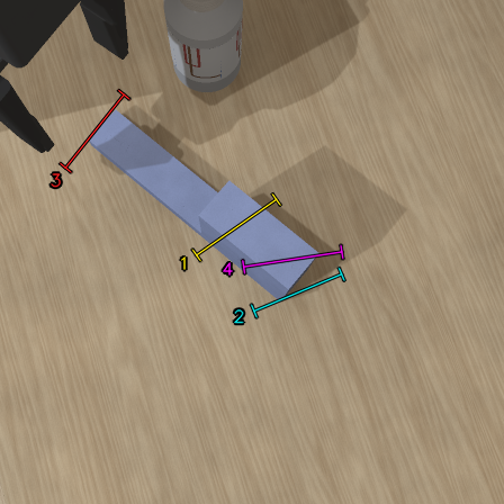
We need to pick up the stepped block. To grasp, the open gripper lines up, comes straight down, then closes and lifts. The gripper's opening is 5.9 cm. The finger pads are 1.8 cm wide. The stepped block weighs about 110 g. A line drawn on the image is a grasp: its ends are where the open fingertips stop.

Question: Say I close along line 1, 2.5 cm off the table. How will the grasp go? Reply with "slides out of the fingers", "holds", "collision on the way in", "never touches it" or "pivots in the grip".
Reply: holds
